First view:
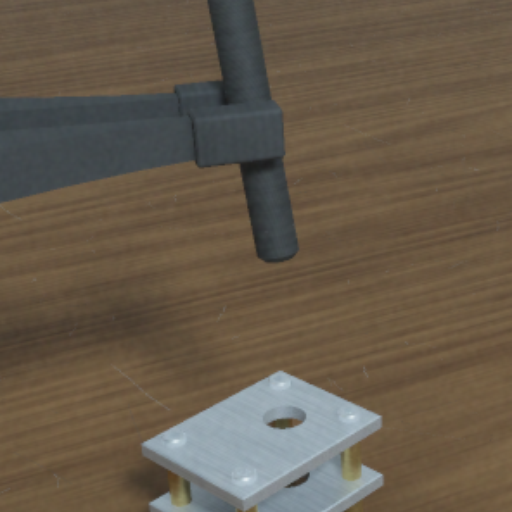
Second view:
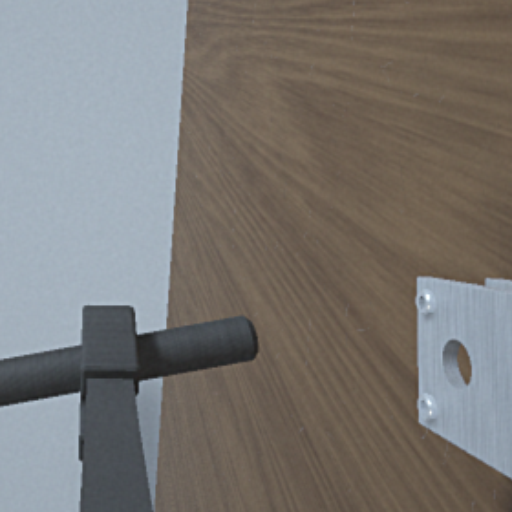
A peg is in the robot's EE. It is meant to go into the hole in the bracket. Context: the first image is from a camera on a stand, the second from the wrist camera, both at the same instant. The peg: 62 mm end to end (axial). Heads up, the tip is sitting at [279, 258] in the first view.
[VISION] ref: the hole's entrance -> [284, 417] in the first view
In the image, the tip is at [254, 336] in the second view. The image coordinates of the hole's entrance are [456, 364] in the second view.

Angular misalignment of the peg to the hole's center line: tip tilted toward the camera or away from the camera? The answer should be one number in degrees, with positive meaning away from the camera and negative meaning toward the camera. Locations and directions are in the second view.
-3.7
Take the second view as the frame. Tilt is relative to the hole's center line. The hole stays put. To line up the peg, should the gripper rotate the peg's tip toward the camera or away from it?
Rotate the tip 3.7° away from the camera.
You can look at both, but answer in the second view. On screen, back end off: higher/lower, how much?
Lower, 11.0°
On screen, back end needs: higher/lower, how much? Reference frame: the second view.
Higher, 11.0°
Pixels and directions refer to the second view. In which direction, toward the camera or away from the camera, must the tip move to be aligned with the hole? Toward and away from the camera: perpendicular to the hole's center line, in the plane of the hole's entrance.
away
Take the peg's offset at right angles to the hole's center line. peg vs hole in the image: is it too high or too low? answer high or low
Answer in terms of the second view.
high
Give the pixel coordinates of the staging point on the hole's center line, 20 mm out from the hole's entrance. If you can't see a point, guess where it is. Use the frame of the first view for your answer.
[279, 344]
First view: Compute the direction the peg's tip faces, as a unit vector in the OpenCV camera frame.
[0.15, 0.93, 0.33]
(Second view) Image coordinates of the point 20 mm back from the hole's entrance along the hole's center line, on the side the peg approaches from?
[365, 362]
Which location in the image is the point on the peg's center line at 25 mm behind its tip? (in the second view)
[137, 357]
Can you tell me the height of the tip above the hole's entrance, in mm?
45.3
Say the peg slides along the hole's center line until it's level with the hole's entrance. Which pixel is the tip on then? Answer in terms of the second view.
[466, 340]
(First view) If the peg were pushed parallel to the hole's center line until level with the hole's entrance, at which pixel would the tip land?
[290, 431]
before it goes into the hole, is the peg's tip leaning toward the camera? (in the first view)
yes
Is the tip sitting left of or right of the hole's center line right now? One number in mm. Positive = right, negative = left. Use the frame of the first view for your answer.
1.3
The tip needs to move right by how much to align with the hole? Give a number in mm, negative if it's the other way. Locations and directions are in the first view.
-1.3
